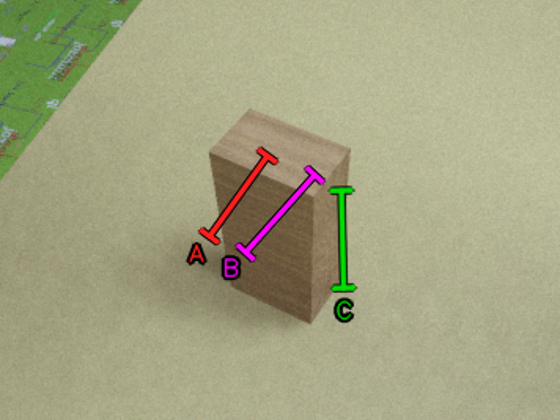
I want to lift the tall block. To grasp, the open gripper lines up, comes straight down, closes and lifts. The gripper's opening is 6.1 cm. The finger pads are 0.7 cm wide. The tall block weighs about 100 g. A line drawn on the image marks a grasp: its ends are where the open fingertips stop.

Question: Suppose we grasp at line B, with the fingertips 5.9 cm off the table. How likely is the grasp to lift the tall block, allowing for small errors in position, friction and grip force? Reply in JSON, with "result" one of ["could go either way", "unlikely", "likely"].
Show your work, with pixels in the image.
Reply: Open fingertips: [245, 252] and [314, 175]
Way in: clear.
The fingers overlap it by 3.8 cm from their tips.
Width at the pads: 3.3 cm
Once gripped, the pads press on it head-on.
Weight: about 100 g
Center of mass: [283, 226], 0.1 cm horizontally from the middle of where it's gripped
The pads can hold that.
Answer: {"result": "likely"}
